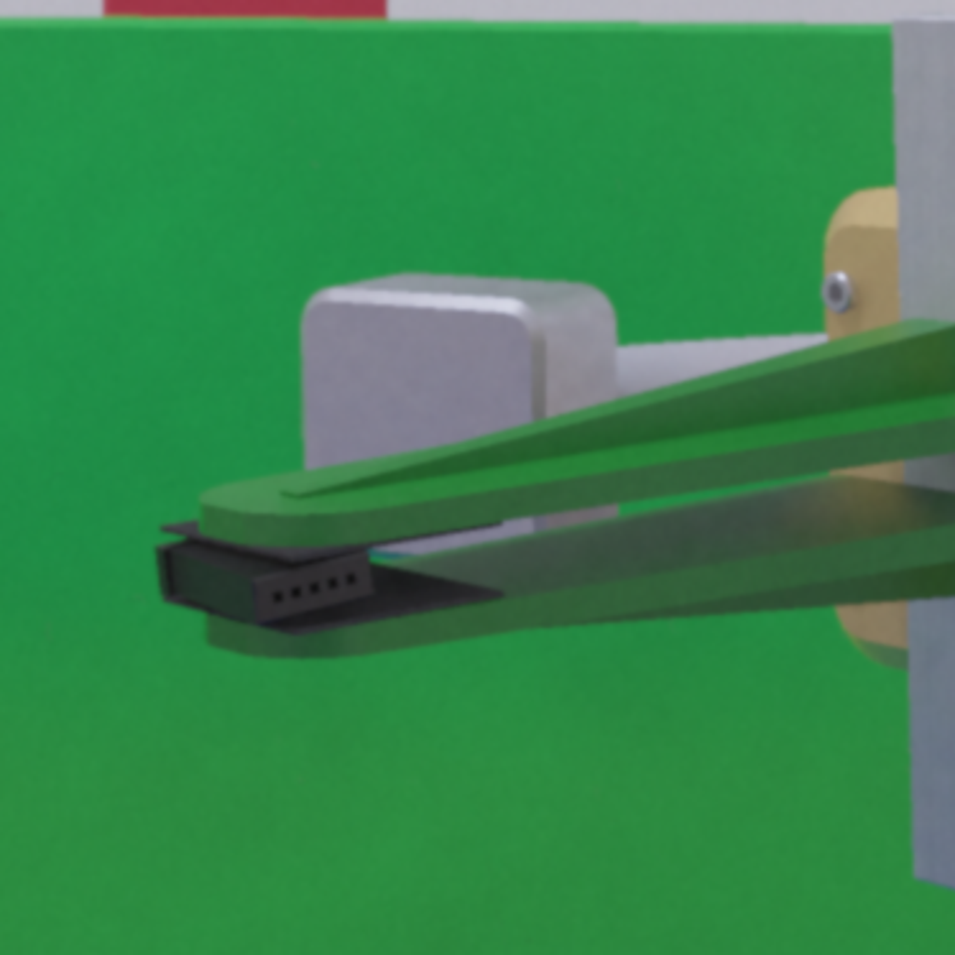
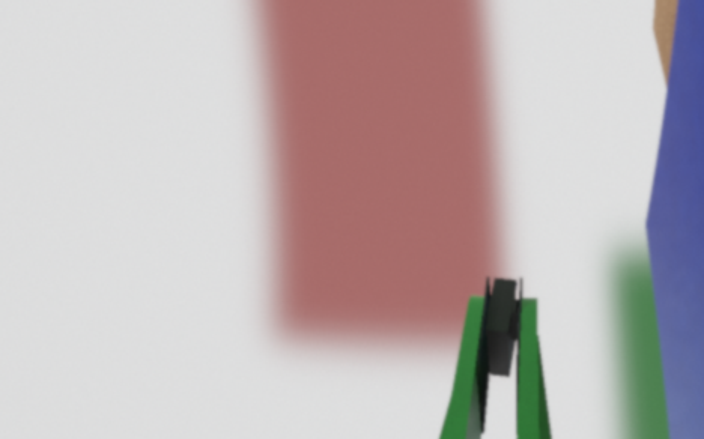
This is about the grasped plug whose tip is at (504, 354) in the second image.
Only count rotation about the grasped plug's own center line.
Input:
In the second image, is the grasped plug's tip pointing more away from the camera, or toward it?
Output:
away
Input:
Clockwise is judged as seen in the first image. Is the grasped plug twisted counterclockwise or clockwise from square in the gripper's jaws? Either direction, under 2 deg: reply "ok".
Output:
counterclockwise
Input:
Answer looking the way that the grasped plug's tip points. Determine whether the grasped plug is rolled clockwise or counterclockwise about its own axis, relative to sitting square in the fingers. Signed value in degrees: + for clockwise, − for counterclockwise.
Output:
5.4
